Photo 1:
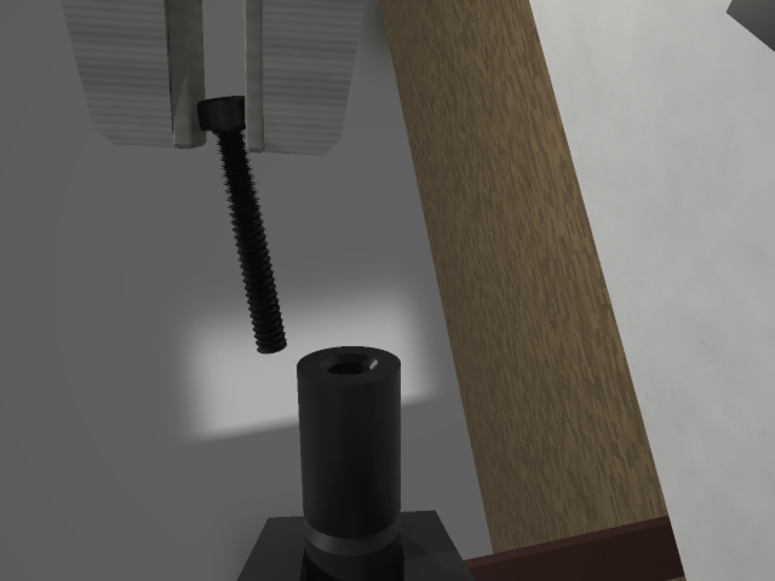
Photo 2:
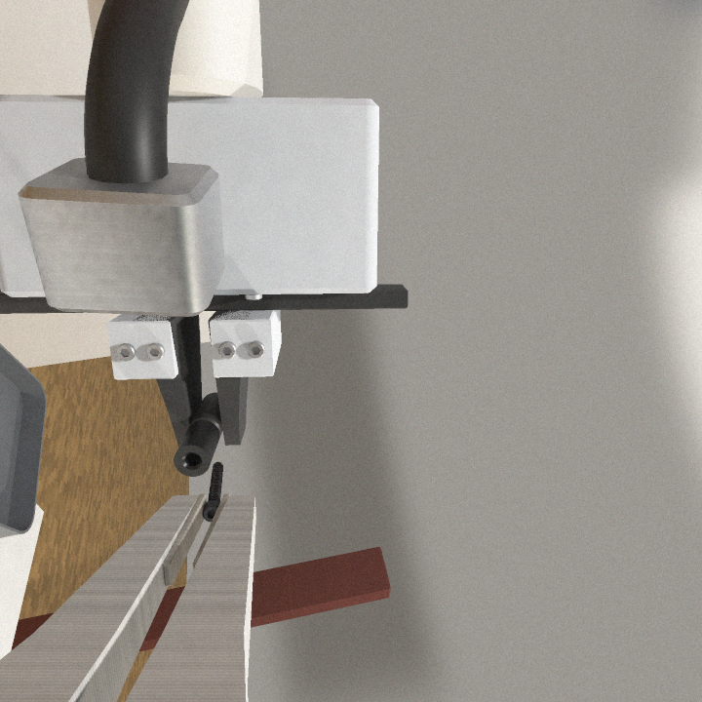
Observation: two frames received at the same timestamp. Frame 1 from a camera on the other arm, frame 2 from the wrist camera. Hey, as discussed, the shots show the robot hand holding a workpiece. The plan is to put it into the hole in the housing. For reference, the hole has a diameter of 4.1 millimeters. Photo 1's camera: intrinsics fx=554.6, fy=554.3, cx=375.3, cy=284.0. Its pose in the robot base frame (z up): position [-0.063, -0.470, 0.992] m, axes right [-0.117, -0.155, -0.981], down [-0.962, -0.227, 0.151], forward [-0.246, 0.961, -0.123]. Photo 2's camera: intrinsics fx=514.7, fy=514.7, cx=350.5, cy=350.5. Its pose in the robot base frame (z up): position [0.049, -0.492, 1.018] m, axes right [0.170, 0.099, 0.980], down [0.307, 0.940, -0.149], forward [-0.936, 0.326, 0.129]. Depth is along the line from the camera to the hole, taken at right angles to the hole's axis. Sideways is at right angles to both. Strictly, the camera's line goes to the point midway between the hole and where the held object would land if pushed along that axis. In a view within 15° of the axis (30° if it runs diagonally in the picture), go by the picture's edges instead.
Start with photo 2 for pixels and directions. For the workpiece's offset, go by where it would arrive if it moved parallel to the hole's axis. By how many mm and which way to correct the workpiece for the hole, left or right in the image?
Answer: 7 mm left

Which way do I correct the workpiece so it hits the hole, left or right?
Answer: left

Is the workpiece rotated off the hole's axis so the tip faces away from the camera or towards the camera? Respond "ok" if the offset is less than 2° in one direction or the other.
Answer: Away

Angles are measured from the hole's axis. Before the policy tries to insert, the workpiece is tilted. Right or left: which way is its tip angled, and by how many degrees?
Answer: Left, 5.6 degrees

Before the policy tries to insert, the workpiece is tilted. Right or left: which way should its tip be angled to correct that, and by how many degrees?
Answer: Right, 5.6 degrees
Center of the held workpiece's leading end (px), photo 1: (272, 348)
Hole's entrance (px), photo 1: (348, 363)
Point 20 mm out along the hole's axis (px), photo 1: (343, 148)
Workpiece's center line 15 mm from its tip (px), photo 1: (241, 192)
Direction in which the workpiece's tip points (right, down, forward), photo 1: [0.13, 0.95, 0.27]
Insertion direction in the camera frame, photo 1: [0.01, 0.97, 0.23]
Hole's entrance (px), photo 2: (192, 461)
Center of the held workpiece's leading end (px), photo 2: (218, 466)
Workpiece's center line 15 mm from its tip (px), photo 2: (214, 495)
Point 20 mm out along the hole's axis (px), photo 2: (173, 504)
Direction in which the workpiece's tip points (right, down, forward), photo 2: [-0.19, -0.28, 0.94]
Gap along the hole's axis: 1 mm
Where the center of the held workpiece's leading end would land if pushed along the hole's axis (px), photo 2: (219, 463)
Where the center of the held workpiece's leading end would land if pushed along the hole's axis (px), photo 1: (273, 361)
